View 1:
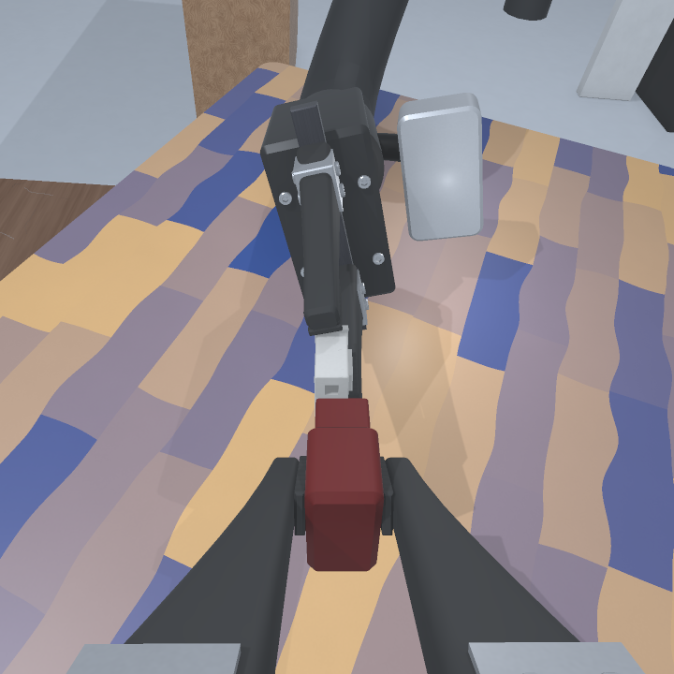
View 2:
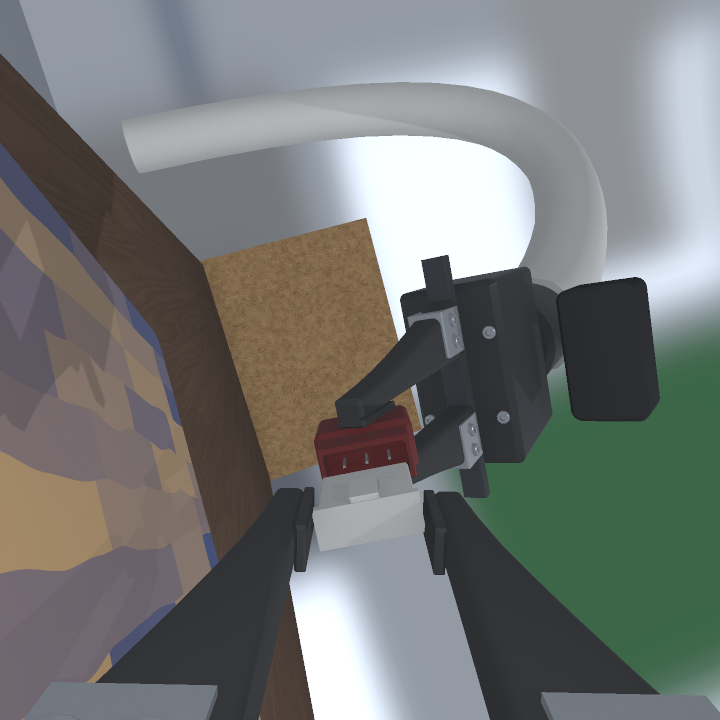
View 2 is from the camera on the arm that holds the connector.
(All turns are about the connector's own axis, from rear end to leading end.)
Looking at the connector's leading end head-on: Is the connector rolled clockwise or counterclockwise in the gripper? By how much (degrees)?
clockwise, 13°

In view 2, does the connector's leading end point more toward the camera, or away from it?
away
